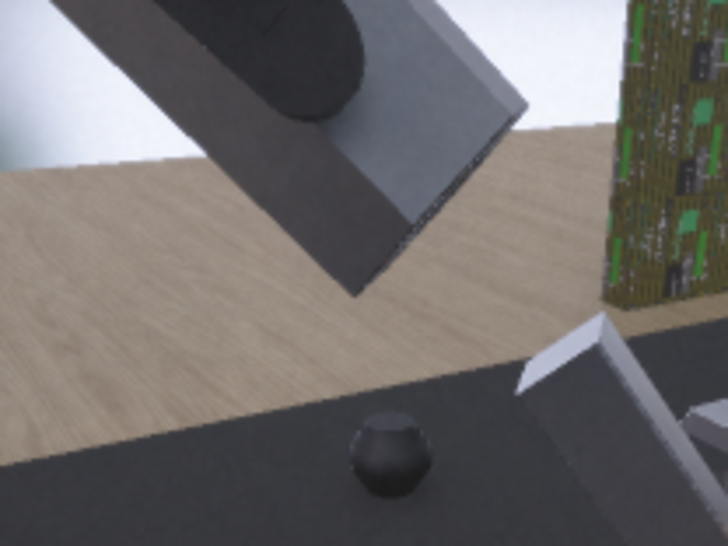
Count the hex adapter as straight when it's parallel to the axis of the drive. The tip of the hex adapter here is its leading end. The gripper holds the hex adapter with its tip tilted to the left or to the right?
The tip is tilted to the right.

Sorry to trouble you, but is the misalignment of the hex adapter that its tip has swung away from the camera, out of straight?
No

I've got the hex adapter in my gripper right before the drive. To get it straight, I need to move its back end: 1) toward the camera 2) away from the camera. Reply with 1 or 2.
1

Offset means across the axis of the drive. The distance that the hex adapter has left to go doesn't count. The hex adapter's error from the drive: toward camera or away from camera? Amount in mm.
Toward camera, 16.8 mm.

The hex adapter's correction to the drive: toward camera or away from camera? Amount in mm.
Away from camera, 16.8 mm.
